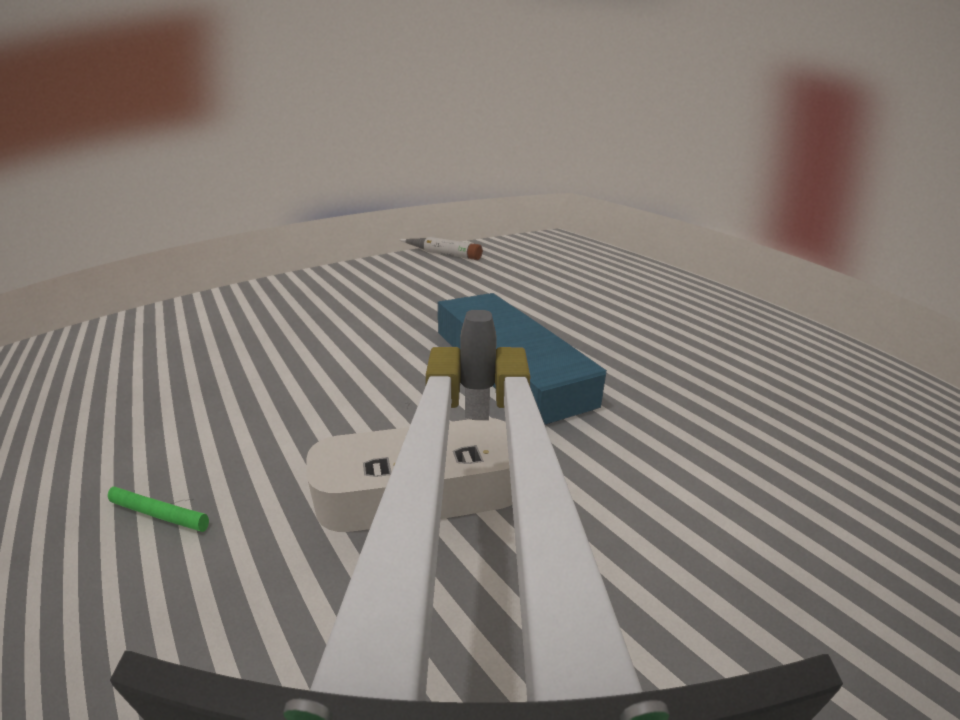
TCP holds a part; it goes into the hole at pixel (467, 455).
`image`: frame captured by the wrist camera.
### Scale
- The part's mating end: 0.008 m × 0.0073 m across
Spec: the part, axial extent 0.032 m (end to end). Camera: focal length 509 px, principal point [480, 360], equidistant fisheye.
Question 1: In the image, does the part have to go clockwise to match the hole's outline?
No.
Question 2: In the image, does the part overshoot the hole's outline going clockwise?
Yes.
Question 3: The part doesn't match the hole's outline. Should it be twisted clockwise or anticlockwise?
anticlockwise
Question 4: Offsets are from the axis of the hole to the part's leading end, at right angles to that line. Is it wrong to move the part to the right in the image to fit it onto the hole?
Yes
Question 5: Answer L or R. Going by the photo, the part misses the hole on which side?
R
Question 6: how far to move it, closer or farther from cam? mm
farther, 10.9 mm
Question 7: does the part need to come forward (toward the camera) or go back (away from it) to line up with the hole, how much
back, 10.9 mm
